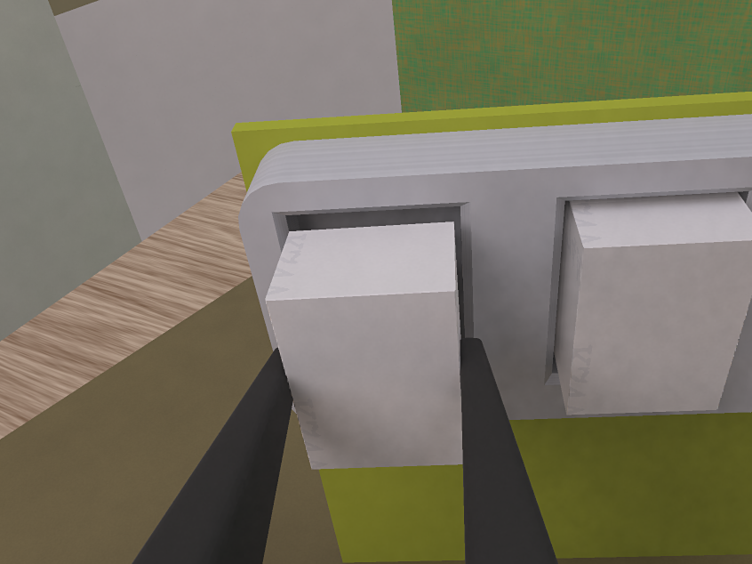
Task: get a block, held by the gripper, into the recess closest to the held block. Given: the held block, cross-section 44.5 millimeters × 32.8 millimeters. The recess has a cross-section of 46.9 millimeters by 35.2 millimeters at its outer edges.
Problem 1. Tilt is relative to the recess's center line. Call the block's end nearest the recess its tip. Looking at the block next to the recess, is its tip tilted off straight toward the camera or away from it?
Its tip is tilted off away from the camera.
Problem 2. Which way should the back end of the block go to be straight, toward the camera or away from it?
Away from the camera, by 1.7°.
